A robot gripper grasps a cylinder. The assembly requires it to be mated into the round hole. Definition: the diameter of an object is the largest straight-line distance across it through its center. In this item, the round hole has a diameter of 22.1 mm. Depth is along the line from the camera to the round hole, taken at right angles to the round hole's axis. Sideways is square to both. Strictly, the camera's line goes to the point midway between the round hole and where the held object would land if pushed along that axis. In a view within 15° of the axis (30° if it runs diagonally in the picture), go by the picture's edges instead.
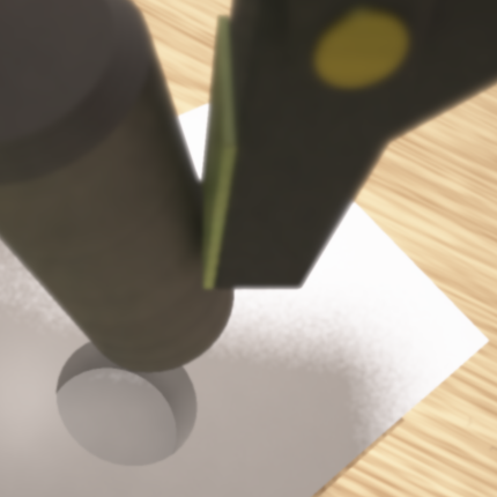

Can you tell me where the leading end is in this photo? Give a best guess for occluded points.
(161, 307)
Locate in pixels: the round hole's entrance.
(128, 397)
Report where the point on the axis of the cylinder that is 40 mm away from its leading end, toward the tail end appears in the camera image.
(21, 66)
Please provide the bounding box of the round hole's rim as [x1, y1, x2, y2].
[56, 335, 196, 466]
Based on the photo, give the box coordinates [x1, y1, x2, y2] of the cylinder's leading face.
[105, 254, 220, 362]
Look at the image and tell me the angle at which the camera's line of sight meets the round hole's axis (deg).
28.0°
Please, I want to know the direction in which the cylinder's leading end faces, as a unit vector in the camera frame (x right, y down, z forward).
[0.26, 0.34, 0.90]
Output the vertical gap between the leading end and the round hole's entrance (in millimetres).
23.6 mm
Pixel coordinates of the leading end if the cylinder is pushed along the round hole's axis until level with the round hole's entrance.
(121, 388)
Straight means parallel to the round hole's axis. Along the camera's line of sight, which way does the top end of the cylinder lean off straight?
Toward the camera
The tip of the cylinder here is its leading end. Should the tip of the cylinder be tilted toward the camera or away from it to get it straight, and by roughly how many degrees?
Toward the camera, 18.6°
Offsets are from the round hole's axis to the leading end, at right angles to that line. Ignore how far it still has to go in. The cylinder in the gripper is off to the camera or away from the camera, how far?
Away from the camera, 0.9 mm.
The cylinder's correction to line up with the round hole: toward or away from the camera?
Toward
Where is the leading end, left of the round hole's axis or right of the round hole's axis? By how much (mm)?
Left, 1.5 mm
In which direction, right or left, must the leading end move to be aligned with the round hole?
Right
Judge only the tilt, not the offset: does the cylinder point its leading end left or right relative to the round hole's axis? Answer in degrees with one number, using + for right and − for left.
24.3
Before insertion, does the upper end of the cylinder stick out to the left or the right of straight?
left
